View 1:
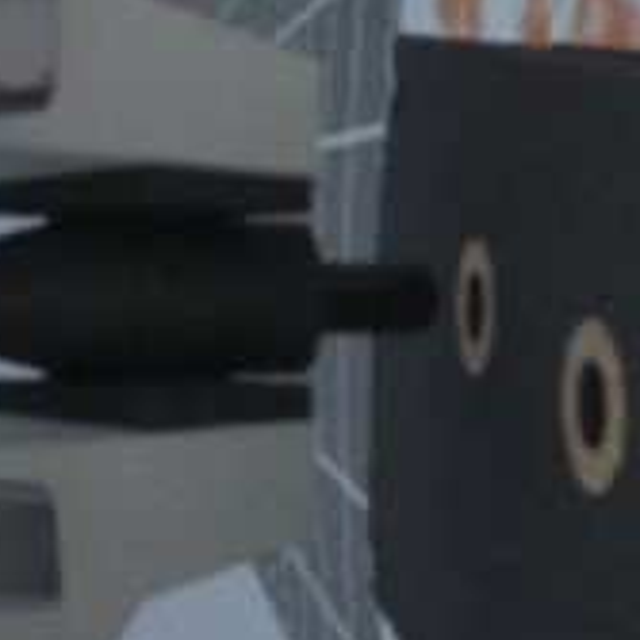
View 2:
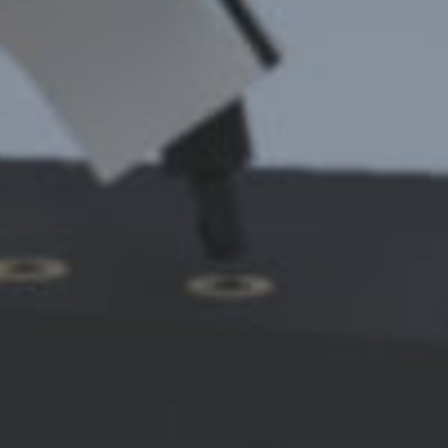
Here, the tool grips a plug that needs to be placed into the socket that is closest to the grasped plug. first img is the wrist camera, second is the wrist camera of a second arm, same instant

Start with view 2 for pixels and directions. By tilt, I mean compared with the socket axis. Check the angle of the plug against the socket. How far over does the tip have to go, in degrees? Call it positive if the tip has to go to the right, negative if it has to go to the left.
-11°
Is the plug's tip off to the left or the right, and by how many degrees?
The right, 11°
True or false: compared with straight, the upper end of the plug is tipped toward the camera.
False
